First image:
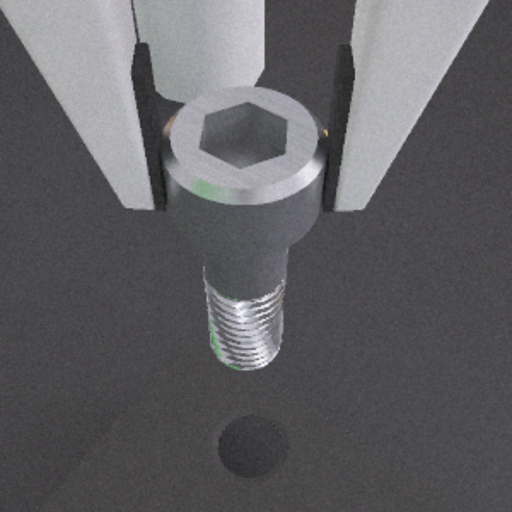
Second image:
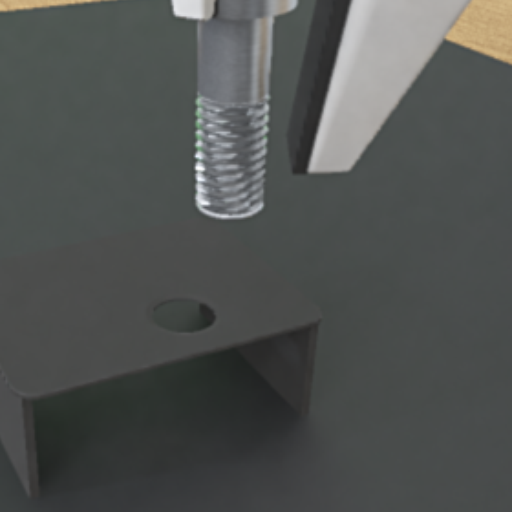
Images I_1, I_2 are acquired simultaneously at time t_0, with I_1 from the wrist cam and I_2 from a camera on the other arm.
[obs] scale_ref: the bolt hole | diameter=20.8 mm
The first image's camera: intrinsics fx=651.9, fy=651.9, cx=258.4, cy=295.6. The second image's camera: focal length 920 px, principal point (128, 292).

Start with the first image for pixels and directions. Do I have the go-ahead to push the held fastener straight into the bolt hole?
No. Tilt the held fastener's tail end 2.1 degrees left, pivoting on its tip. Move the held fastener 1.6 mm left and 14.1 mm toward the camera. Then guide it straight in.
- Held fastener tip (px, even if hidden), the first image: (245, 341)
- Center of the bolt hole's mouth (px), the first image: (250, 445)
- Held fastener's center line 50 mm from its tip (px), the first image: (244, 224)
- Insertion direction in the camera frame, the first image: [0.03, 0.56, 0.83]
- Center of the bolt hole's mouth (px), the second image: (183, 313)
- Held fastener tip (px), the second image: (229, 205)
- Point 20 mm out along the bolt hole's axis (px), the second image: (185, 258)
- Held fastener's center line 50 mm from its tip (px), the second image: (234, 35)
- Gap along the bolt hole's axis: 41.6 mm
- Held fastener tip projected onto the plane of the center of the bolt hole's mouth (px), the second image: (223, 325)
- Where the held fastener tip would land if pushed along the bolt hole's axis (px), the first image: (251, 404)

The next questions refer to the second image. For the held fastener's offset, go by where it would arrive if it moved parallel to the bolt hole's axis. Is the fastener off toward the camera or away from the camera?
toward the camera
